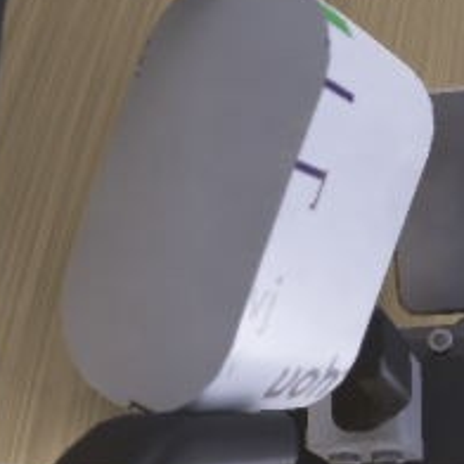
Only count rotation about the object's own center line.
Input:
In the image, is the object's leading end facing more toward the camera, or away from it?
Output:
away
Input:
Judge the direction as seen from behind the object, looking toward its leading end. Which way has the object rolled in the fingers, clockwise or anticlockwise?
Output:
clockwise
